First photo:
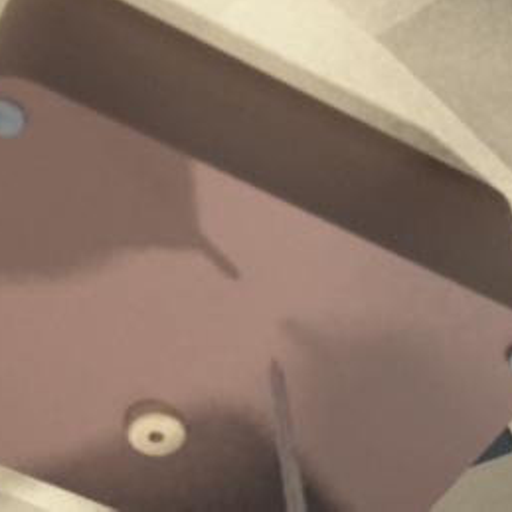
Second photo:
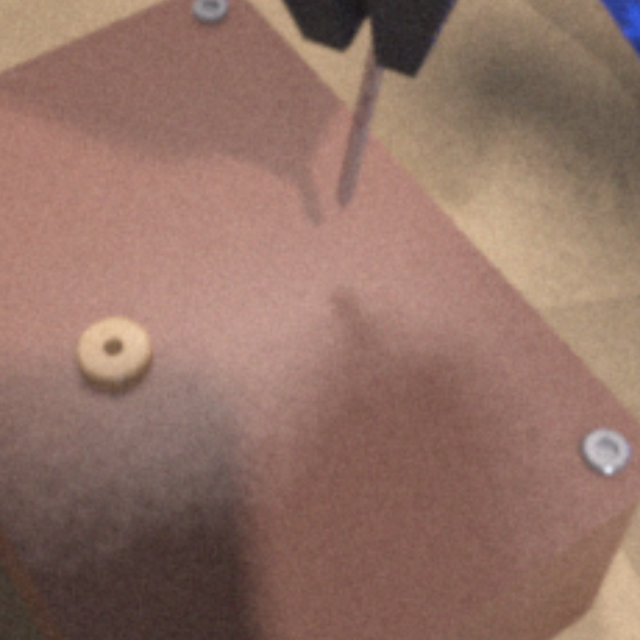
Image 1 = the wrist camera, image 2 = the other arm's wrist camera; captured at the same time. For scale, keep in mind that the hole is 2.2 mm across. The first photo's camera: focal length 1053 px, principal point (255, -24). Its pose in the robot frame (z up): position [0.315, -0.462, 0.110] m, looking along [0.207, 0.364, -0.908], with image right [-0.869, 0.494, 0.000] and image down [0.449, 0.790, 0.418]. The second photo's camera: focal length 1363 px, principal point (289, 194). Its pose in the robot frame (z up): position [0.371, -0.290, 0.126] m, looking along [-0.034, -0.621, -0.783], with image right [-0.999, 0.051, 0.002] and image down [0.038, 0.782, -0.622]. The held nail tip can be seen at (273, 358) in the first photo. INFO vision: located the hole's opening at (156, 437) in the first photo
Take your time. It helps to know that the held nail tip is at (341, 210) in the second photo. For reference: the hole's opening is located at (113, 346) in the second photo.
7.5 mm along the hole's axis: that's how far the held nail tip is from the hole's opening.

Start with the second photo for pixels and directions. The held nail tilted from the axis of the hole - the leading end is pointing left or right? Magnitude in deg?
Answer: Left, 6.7°

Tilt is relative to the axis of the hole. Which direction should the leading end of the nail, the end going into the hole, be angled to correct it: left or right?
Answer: right

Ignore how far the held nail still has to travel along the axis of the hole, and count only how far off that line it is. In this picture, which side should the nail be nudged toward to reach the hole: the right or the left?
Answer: It should be nudged toward the left.

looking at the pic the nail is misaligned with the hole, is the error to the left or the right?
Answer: to the right

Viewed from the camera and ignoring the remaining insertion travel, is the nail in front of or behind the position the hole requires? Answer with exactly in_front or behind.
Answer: behind

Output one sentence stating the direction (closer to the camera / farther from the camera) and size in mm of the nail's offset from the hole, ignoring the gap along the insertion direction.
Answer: The nail is 10 mm farther from the camera.

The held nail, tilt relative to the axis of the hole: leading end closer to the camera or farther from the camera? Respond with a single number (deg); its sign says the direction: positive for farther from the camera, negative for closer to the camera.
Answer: -1.3

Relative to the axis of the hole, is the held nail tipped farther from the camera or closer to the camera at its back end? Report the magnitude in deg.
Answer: Farther, 1.3°

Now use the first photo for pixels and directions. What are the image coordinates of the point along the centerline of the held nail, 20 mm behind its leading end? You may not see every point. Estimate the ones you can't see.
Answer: (293, 490)

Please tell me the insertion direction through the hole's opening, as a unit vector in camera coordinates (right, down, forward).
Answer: [0.00, -0.42, 0.91]

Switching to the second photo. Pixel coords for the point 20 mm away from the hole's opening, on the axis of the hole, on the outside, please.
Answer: (91, 231)

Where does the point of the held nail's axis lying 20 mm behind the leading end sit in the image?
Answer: (372, 75)

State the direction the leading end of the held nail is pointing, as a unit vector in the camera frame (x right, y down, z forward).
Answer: [-0.12, 0.64, 0.76]

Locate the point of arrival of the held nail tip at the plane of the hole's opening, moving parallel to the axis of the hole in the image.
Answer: (338, 252)

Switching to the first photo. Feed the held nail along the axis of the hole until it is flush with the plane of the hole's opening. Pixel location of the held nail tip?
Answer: (272, 314)

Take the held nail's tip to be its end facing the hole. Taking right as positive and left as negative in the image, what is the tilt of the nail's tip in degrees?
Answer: -4.8°

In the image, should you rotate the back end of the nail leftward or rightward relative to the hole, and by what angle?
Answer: Leftward, 4.8°
